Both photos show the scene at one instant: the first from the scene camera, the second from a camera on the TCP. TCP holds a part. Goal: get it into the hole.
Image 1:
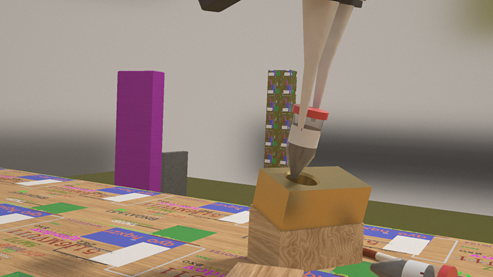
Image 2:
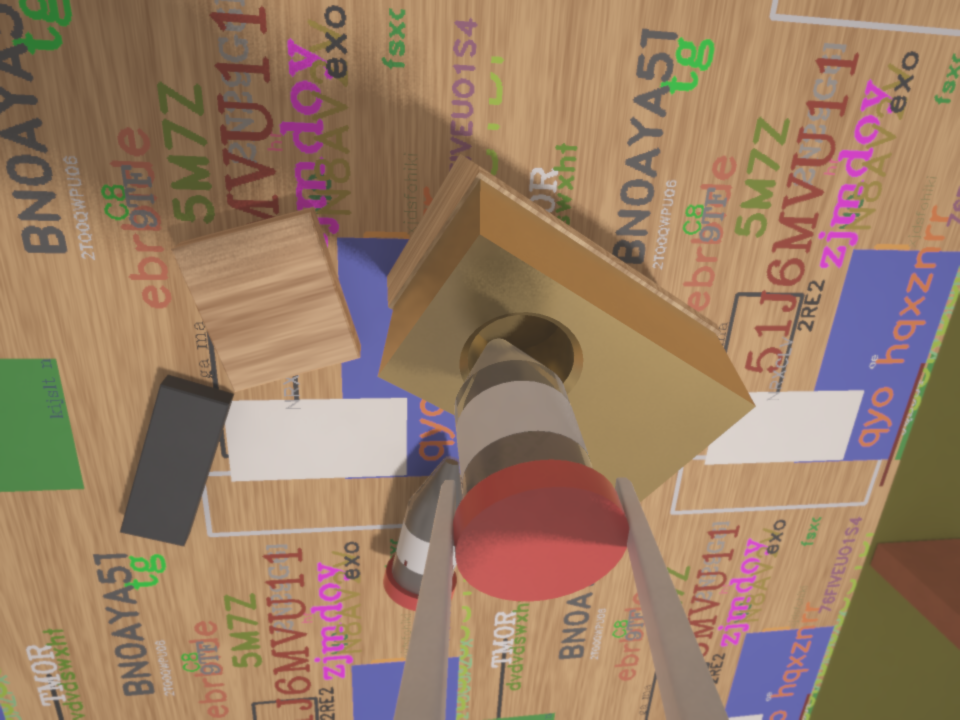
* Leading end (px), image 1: [293, 177]
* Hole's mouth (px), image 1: [301, 178]
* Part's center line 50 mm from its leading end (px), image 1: [308, 118]
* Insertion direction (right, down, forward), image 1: [-0.18, 0.94, 0.28]
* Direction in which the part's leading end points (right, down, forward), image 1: [-0.22, 0.96, 0.19]
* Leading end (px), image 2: [497, 349]
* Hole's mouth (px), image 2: [521, 365]
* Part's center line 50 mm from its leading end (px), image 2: [533, 507]
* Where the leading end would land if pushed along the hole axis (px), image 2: [497, 347]
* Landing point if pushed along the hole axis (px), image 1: [293, 177]
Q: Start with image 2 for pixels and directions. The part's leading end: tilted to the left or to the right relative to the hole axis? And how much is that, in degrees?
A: Left, 6 degrees
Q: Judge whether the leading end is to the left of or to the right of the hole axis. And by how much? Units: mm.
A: Left, 5 mm
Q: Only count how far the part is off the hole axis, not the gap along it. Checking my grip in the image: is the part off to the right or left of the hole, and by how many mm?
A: Left, 5 mm
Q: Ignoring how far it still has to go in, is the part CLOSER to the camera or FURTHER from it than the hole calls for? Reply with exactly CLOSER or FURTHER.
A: CLOSER
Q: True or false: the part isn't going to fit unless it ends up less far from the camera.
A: False
